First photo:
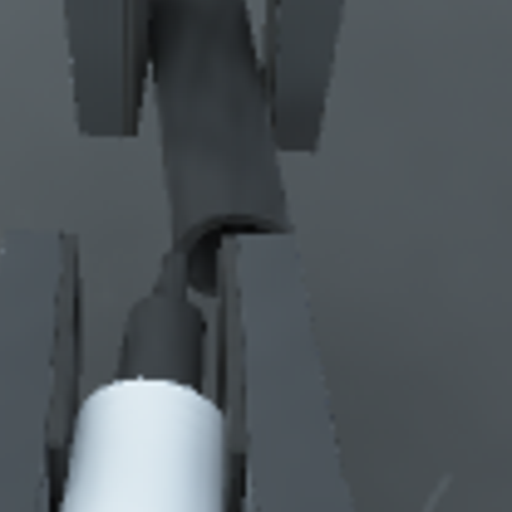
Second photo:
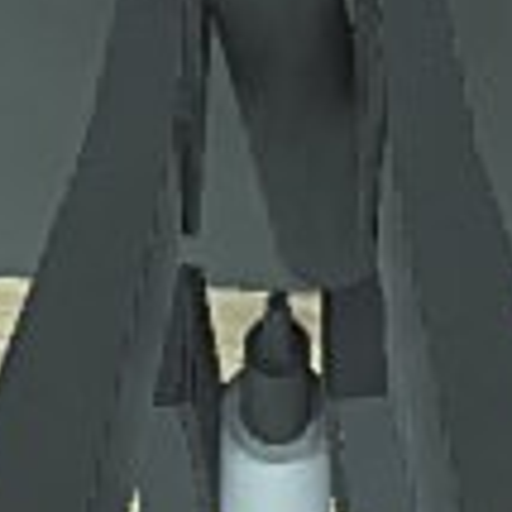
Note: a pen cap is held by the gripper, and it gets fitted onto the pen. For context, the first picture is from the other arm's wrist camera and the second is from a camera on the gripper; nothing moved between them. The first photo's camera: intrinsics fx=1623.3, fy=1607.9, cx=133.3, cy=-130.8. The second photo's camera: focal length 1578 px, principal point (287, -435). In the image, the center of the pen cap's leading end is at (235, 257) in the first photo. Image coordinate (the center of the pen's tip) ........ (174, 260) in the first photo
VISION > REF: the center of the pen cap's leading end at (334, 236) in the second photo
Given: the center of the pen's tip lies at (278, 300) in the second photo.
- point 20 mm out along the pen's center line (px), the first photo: (191, 127)
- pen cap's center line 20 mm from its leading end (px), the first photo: (214, 128)
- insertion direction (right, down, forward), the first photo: [-0.11, 0.52, -0.85]
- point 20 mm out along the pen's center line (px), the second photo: (279, 176)
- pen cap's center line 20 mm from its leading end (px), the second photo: (304, 111)
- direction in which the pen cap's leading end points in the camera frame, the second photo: [0.16, 0.84, 0.52]
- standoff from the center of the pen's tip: 5.1 mm
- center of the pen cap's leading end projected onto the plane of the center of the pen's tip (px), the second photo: (332, 266)
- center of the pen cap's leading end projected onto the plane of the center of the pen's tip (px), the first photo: (232, 294)
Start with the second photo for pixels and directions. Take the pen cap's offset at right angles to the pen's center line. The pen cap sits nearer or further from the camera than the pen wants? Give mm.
Further, 4.2 mm.
